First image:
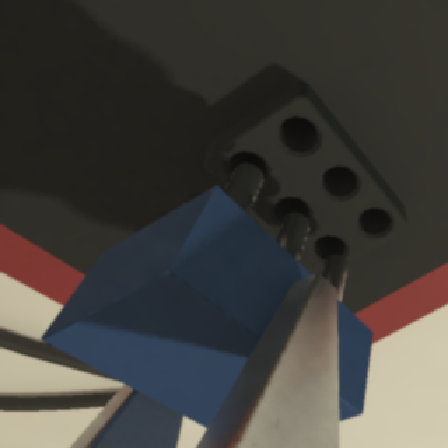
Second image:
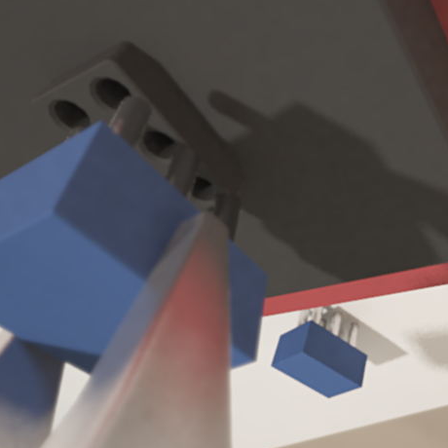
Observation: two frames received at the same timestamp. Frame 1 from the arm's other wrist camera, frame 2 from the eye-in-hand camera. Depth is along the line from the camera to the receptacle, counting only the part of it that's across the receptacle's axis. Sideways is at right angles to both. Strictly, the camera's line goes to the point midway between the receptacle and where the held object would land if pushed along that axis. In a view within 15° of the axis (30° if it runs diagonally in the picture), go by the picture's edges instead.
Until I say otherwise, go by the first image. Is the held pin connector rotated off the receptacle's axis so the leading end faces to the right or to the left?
right
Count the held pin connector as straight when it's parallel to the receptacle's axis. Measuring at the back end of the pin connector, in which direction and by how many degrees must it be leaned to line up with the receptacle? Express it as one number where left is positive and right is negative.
-10°
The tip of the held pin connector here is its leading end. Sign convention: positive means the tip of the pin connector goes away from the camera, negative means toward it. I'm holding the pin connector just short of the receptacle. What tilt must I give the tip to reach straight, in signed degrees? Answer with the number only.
4
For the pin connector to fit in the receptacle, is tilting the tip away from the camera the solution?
Yes
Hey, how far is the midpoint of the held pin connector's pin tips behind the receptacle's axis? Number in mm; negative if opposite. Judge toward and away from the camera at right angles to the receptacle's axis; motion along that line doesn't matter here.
5.0
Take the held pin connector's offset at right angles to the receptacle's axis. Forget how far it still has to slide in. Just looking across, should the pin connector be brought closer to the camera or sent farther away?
closer
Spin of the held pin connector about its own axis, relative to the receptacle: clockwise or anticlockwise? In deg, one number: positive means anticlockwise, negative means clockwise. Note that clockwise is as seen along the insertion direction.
1
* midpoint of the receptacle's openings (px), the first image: [315, 198]
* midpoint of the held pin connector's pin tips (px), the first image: [273, 234]
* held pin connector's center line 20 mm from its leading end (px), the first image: [244, 311]
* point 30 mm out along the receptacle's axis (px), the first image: [315, 302]
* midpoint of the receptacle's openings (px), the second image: [137, 156]
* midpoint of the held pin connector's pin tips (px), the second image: [161, 171]
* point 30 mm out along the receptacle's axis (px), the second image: [54, 275]
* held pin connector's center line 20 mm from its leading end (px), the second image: [131, 253]
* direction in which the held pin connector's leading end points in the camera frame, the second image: [-0.02, -0.72, 0.70]
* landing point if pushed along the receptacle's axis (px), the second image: [175, 149]
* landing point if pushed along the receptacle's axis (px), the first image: [275, 215]
